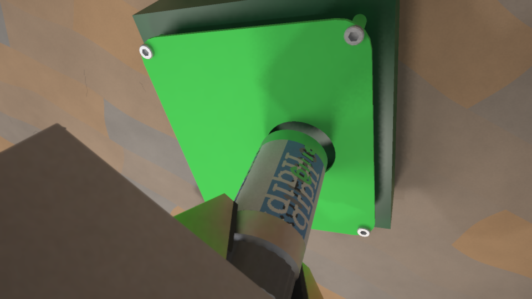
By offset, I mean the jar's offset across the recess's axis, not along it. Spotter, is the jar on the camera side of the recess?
Yes
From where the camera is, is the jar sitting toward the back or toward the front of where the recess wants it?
front
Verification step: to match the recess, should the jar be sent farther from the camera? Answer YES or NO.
YES
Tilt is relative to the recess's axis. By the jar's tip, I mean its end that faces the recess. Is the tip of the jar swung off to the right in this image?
No.
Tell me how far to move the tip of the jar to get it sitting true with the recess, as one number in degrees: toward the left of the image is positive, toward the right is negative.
-2.3°
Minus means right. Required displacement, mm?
-2 mm
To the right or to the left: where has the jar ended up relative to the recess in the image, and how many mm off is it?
To the left, 2 mm
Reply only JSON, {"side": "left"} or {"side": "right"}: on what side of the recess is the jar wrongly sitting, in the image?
{"side": "left"}
